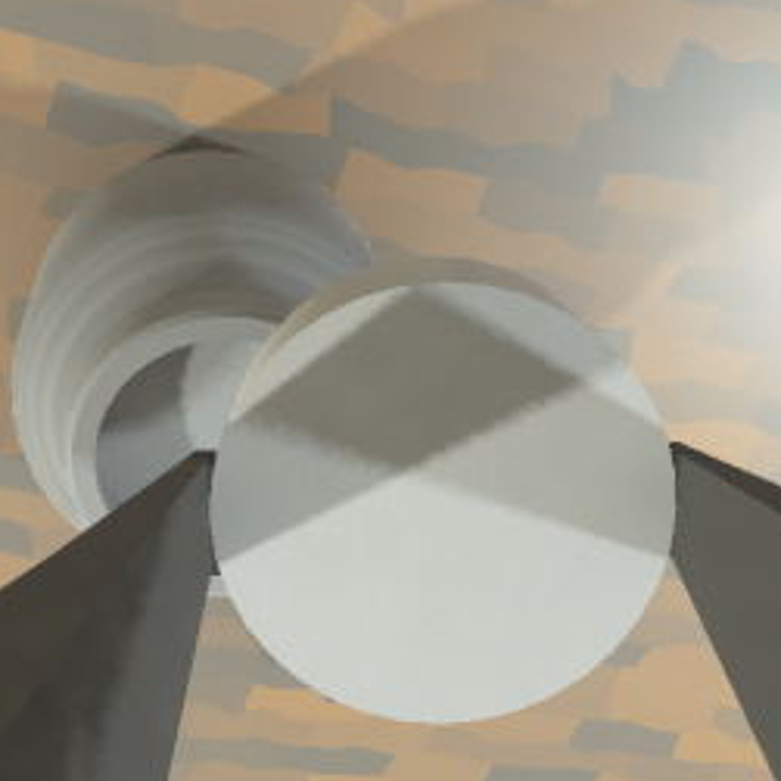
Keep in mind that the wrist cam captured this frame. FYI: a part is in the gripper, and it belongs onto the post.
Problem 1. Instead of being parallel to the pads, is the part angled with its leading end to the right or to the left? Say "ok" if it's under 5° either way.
ok
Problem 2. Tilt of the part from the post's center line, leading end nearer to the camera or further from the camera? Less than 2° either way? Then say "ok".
further
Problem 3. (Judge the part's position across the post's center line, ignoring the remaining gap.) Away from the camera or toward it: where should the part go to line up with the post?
Away from it
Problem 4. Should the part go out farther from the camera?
Yes
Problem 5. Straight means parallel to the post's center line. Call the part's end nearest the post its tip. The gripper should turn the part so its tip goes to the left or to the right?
So the tip goes to the left.
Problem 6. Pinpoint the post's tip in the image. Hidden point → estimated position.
[227, 462]
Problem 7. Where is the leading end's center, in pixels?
[432, 461]
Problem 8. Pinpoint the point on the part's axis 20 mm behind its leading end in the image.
[442, 513]
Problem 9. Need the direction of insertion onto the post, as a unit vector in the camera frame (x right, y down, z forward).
[-0.15, -0.45, 0.88]
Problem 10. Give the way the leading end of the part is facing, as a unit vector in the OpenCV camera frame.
[-0.01, -0.31, 0.95]
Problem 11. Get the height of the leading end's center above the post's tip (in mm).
31.8 mm
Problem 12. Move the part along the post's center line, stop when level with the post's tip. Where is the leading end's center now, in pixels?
[392, 370]
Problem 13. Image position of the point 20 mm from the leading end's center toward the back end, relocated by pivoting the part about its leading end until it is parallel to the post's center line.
[466, 537]
